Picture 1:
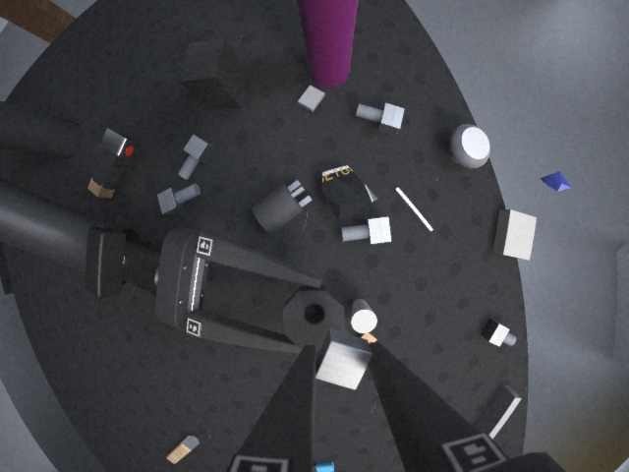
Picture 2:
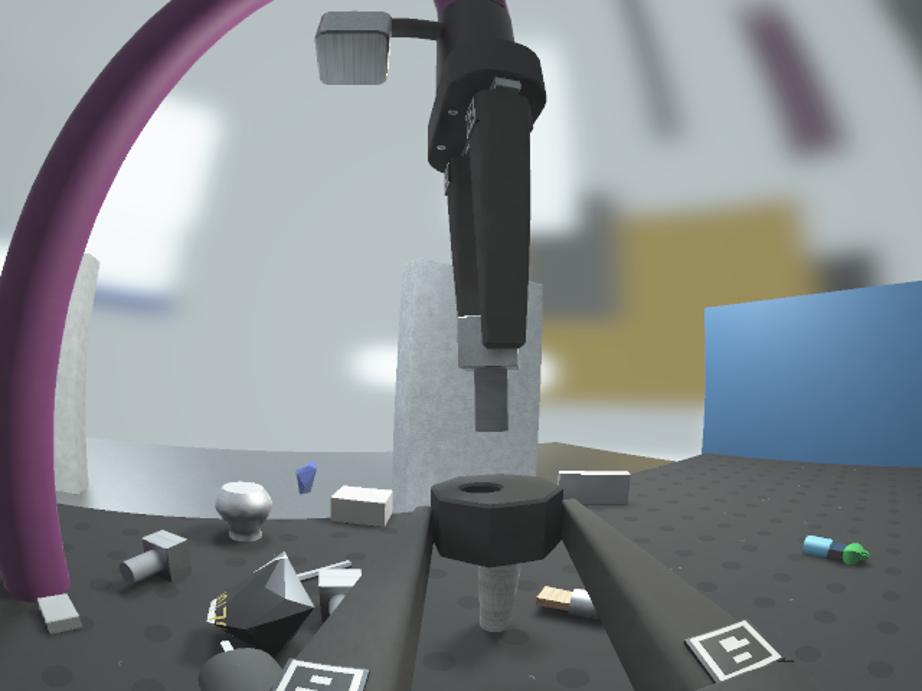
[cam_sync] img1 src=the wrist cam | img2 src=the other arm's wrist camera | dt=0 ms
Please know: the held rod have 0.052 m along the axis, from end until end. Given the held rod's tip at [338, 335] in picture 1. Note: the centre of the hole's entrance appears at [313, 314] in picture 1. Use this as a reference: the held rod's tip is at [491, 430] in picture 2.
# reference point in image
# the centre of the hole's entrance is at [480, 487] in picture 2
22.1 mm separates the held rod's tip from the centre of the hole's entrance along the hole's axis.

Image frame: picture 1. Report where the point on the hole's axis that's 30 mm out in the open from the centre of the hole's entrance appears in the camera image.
[312, 326]

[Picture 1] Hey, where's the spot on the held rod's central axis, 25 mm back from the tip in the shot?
[340, 348]

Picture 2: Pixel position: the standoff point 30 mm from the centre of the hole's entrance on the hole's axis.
[480, 417]

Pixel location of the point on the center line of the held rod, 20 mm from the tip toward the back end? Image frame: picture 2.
[491, 388]

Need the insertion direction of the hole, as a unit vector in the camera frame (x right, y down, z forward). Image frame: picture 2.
[0.01, 0.99, -0.11]

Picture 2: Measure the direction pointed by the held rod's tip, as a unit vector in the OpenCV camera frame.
[0.02, 0.99, -0.13]

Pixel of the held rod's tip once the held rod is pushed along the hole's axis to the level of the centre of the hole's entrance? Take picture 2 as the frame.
[492, 476]

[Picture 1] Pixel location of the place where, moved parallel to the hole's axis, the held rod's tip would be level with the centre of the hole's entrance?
[337, 325]

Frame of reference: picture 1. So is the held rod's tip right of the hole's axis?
Yes

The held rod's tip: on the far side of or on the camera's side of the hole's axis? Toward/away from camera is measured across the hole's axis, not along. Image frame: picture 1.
Far side

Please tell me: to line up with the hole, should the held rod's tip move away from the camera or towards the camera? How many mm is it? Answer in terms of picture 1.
10.3 mm towards
